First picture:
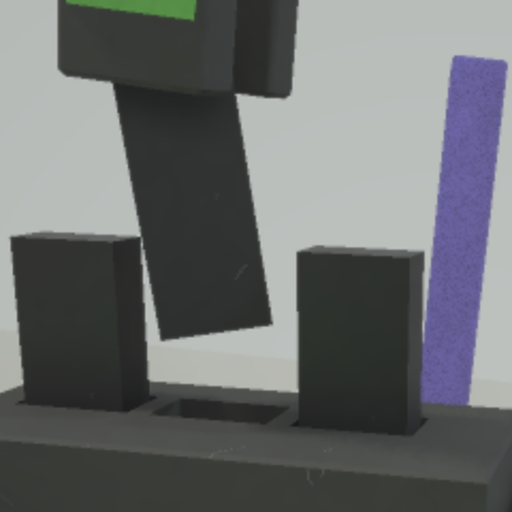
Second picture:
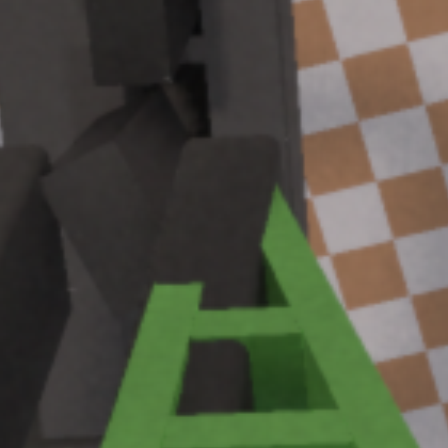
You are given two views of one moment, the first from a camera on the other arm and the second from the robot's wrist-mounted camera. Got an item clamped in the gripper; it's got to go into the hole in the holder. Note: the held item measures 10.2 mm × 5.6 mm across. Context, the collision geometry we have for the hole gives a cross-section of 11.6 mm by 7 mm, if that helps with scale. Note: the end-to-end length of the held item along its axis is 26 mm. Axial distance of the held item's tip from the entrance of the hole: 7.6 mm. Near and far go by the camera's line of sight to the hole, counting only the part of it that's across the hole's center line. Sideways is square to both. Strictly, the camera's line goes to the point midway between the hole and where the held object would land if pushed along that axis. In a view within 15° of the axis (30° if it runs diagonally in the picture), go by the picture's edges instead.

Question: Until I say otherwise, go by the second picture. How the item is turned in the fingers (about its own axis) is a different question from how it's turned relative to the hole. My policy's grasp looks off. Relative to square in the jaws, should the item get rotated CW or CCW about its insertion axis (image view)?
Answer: CW

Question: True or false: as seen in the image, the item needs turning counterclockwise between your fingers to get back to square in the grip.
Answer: False

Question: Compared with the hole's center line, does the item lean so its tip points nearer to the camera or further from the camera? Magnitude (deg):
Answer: Further, 9°

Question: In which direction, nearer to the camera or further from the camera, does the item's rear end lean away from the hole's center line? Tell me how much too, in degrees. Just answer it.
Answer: Nearer, 9°

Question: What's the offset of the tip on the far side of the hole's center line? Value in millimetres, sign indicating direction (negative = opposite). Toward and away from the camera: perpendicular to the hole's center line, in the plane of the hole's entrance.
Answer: -0.4

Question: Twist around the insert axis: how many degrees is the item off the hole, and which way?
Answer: 25°, counterclockwise

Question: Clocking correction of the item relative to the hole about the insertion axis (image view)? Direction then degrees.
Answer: CW 25 deg

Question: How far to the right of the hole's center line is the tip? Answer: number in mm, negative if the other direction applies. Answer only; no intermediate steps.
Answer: 0.2
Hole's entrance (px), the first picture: [221, 410]
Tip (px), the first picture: [216, 330]
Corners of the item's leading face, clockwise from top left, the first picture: [162, 335], [269, 320], [273, 325], [160, 341]
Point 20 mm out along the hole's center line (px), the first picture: [213, 194]
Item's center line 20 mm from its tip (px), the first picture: [177, 106]
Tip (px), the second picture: [161, 157]
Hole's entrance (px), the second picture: [169, 131]
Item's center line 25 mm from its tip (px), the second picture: [117, 226]
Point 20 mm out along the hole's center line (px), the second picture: [136, 218]
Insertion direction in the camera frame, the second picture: [-0.02, -0.33, 0.94]
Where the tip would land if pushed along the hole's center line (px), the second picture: [172, 127]
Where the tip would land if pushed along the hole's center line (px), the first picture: [219, 409]

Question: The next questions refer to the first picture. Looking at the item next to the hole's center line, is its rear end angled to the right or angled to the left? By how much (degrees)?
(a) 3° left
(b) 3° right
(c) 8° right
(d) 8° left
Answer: d

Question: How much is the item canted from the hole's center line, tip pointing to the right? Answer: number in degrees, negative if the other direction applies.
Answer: 8
